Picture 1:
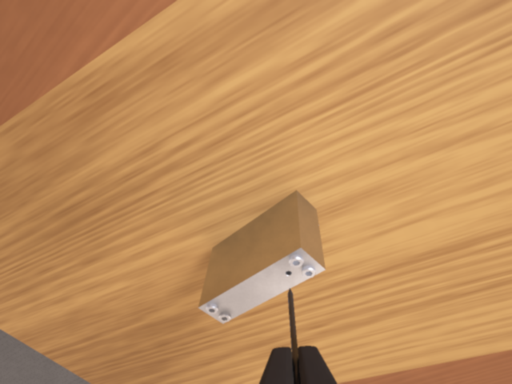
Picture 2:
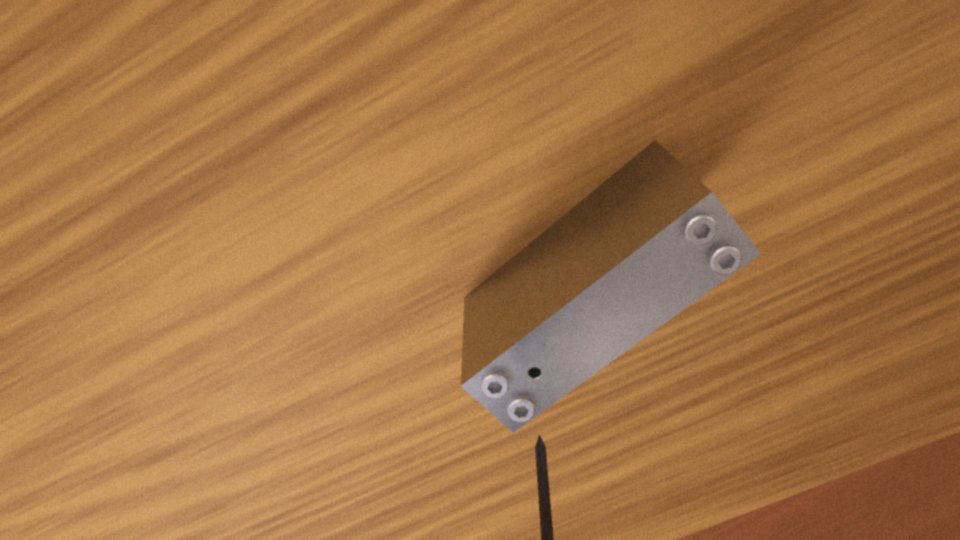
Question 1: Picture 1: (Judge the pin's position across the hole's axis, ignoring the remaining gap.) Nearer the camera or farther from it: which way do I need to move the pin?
Farther from it.
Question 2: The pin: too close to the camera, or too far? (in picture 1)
Too close
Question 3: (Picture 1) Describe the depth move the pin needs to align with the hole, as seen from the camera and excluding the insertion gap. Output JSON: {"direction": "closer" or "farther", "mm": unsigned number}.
{"direction": "farther", "mm": 5.6}
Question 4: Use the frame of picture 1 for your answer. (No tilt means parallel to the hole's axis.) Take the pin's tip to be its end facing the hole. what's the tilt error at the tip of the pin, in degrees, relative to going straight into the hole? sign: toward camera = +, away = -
-5°
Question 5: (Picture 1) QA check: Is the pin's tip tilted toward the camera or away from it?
The tip is tilted 5° away from the camera.
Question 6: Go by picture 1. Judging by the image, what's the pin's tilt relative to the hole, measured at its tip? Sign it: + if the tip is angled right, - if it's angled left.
-2°
